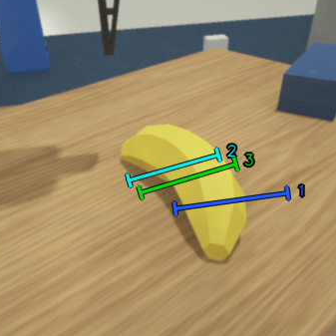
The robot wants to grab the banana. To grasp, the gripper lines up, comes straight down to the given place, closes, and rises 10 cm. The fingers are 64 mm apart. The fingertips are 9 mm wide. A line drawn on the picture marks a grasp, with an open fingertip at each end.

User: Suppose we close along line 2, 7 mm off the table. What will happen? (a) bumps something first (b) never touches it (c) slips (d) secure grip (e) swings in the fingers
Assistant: d
